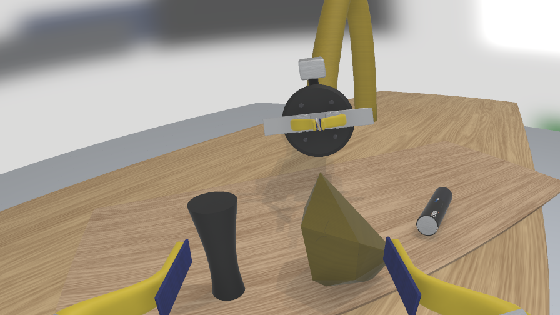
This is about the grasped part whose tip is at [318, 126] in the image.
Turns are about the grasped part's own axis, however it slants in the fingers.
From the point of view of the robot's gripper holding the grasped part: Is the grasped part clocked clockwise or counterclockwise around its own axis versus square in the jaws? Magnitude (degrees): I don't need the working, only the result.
clockwise, 16°

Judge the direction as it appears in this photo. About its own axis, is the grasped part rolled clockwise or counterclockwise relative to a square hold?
counterclockwise

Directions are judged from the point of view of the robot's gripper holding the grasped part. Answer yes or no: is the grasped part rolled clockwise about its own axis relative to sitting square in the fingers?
yes
